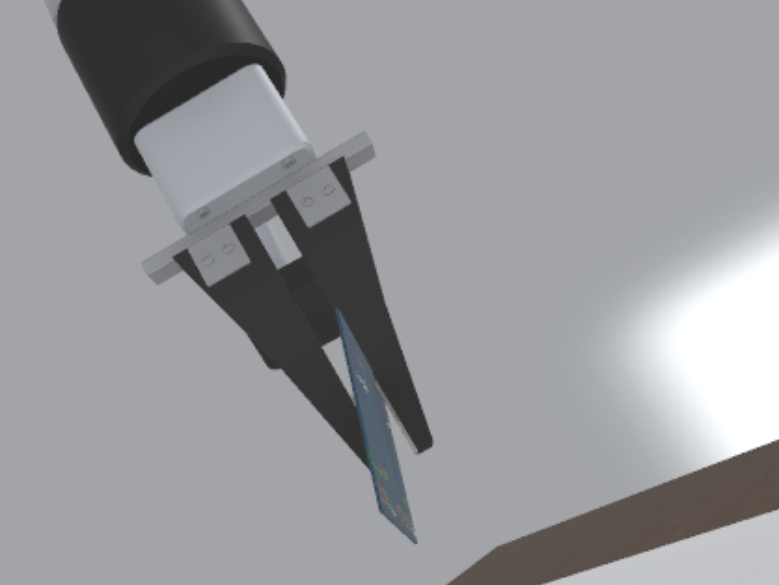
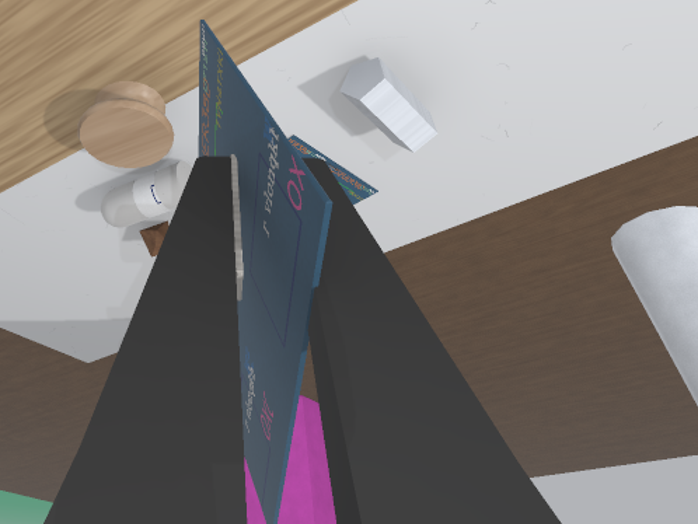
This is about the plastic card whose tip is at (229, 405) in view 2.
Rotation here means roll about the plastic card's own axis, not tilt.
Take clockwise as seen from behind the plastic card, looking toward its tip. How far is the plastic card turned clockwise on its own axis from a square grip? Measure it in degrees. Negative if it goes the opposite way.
-17

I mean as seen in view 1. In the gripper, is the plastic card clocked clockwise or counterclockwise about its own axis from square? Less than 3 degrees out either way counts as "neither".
clockwise

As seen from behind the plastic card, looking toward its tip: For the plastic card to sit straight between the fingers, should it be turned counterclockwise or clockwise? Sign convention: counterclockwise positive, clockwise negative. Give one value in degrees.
-17

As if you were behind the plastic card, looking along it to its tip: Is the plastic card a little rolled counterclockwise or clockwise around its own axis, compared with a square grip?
counterclockwise
